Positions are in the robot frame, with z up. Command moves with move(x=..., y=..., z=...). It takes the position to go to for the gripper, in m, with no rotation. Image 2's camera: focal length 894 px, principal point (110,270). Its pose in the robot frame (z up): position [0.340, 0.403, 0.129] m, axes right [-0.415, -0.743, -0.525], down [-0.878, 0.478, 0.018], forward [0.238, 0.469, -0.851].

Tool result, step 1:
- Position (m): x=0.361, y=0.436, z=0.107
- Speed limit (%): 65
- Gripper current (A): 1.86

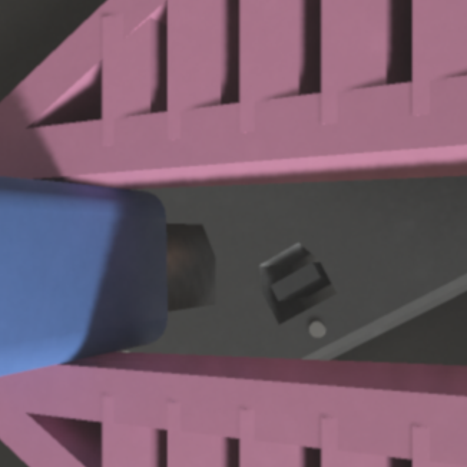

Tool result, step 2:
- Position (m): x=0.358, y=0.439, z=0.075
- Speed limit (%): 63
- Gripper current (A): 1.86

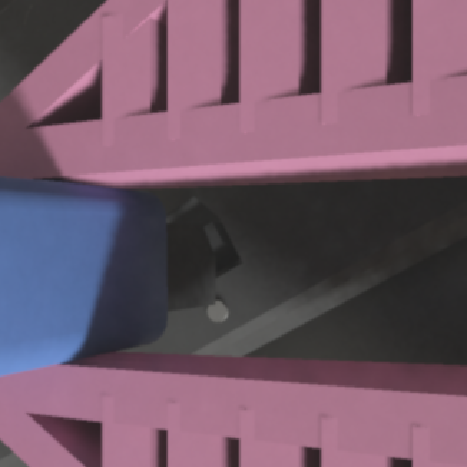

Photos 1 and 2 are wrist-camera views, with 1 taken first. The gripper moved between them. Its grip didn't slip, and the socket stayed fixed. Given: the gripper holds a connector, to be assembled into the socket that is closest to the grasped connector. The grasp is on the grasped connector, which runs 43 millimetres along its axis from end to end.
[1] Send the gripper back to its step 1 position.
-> move(x=0.361, y=0.436, z=0.107)
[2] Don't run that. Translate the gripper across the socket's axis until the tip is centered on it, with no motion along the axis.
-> move(x=0.359, y=0.439, z=0.075)
